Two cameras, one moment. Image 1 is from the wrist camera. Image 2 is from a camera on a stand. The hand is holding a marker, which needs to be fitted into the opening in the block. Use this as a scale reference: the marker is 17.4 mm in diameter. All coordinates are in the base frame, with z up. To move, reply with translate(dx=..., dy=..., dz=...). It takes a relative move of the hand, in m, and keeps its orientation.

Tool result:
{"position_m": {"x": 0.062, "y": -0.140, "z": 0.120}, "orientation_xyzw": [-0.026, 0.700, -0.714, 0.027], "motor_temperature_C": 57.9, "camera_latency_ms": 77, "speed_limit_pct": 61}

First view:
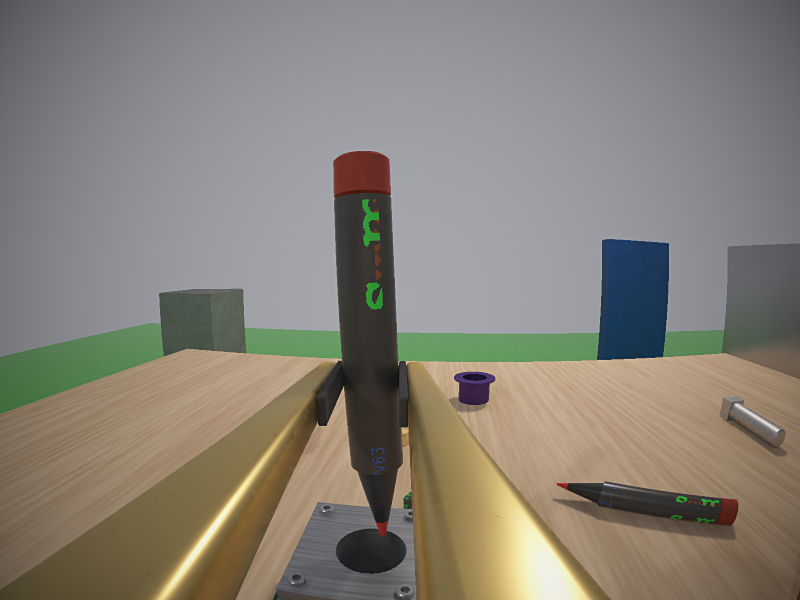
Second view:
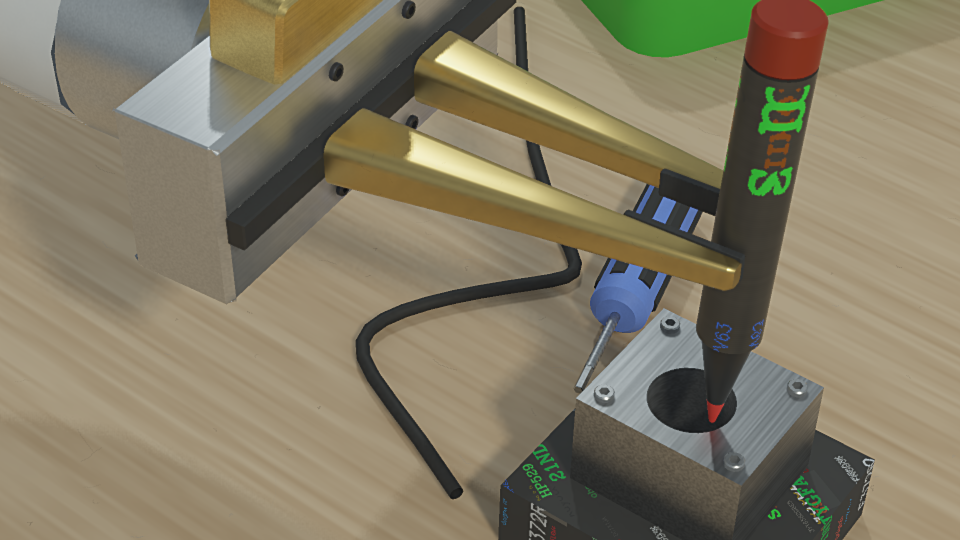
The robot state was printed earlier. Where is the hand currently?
{"x": 0.062, "y": -0.140, "z": 0.120}
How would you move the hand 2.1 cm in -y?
translate(dx=0.000, dy=-0.021, dz=0.000)
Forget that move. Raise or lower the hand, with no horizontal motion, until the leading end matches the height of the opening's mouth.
translate(dx=0.000, dy=0.000, dz=0.000)
